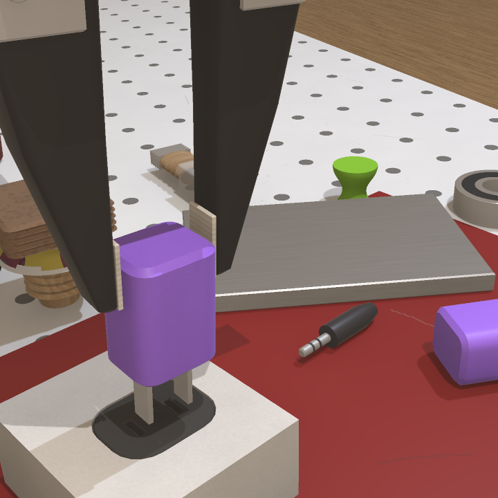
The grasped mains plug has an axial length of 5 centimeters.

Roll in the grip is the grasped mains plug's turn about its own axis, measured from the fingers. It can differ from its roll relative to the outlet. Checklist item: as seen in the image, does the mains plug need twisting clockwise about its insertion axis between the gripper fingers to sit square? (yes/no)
Yes
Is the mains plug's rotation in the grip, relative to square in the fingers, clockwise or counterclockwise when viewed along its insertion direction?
Counterclockwise
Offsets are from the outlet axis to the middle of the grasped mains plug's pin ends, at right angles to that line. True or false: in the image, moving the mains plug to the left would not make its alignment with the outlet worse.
True
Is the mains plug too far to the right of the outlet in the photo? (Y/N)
Y
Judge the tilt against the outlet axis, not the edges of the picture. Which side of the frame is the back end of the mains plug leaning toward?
Right
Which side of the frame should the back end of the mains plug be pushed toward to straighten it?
Left
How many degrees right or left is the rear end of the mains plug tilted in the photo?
2.7° right.
